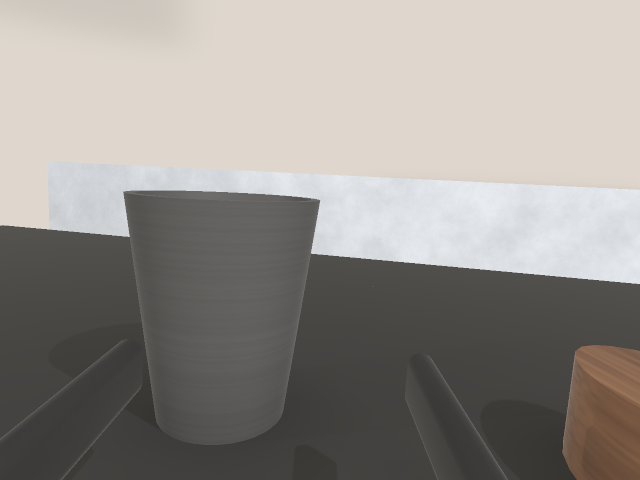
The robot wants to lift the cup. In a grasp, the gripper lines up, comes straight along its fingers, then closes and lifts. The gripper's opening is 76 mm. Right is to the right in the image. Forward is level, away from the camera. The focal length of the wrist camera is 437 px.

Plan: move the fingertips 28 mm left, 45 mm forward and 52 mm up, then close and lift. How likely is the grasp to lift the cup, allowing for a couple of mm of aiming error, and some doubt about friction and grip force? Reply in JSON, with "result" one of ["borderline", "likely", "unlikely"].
{"result": "borderline"}

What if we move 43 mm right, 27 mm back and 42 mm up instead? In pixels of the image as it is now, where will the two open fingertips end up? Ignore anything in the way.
(293, 242) and (637, 260)

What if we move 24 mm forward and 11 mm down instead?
(172, 366) and (389, 376)
